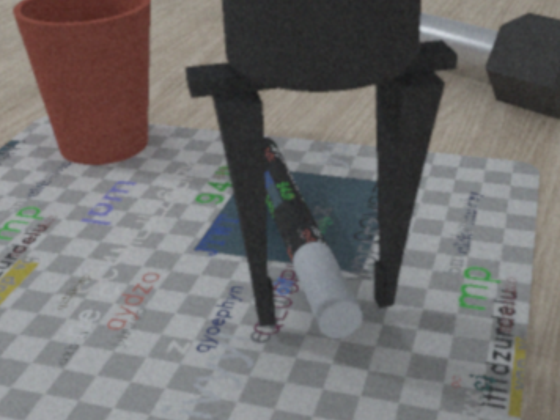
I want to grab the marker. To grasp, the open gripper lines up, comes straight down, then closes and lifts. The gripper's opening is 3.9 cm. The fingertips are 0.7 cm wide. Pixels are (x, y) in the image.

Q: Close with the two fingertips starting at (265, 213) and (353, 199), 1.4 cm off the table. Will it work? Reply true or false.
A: false
